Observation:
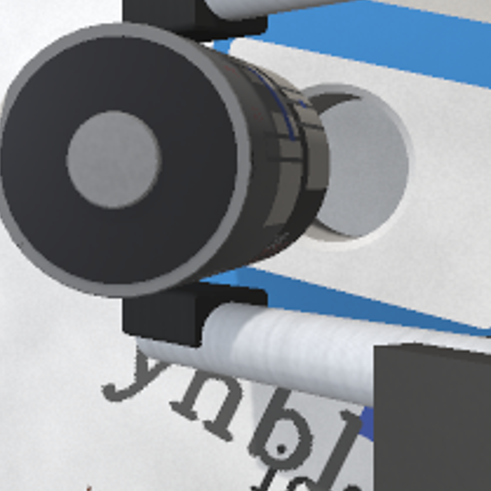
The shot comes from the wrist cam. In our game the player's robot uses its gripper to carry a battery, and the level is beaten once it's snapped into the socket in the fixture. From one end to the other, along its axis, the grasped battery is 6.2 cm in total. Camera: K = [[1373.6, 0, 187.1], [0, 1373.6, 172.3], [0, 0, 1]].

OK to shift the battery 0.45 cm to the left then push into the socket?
Not yet. Swing the battery's rear end 5° to the left, pivoting on its leading end. Then make that move, and slide it straight in.
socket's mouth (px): x=331, y=167
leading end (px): x=229, y=164
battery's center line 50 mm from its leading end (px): x=142, y=161
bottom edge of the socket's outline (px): x=331, y=242
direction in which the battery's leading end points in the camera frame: [0.25, 0.00, 0.97]
